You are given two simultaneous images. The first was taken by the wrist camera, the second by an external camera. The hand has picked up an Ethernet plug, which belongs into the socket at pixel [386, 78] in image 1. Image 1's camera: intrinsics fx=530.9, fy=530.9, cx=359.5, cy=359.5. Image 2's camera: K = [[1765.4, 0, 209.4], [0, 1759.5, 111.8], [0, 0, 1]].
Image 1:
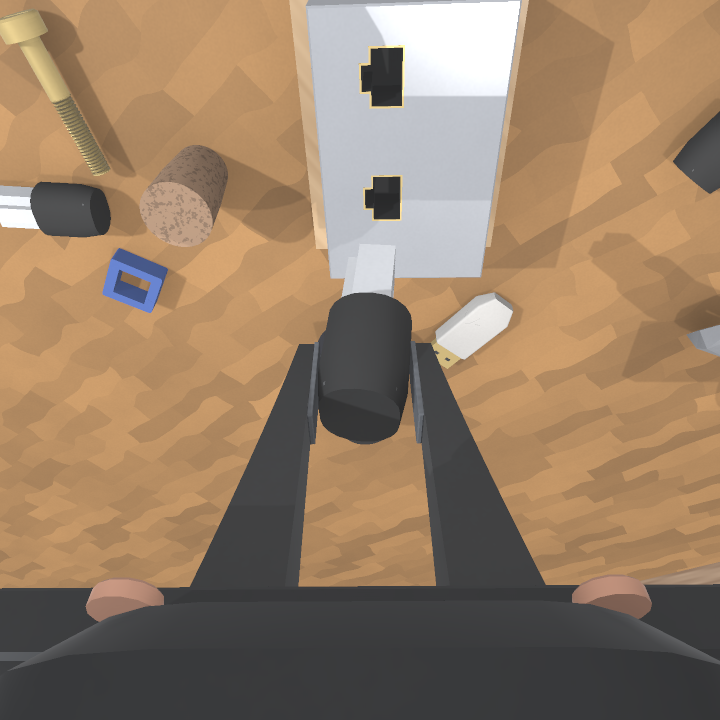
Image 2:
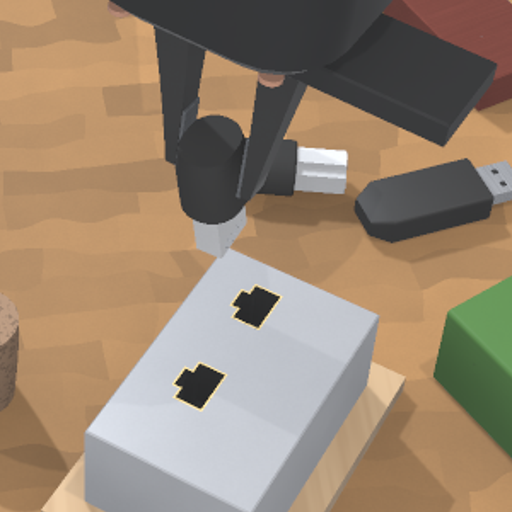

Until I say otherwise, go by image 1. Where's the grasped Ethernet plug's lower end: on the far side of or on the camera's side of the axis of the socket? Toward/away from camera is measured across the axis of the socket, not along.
far side
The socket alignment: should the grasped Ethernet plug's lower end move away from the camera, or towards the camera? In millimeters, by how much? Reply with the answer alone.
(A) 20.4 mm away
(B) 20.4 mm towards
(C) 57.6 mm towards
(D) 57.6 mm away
B
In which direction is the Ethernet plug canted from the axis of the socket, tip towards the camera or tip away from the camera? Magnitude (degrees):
towards, 7.9 deg
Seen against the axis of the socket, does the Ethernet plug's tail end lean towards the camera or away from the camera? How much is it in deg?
away, 7.9 deg
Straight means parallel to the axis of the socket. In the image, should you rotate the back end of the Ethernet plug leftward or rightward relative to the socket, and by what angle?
Rightward, 4.0°
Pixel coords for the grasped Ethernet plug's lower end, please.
(377, 267)
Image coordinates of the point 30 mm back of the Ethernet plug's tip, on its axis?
(361, 396)
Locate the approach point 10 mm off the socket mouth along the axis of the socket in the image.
(386, 92)
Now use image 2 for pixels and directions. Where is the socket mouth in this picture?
(257, 306)
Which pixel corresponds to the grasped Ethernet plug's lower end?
(221, 236)
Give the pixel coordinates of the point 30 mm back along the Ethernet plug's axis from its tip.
(211, 152)
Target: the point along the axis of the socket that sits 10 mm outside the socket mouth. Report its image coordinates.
(259, 281)
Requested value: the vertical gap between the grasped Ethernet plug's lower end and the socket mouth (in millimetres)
44.9 mm
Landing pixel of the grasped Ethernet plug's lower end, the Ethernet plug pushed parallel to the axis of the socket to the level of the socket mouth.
(211, 358)
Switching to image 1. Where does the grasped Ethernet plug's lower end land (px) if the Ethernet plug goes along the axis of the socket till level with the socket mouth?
(379, 166)
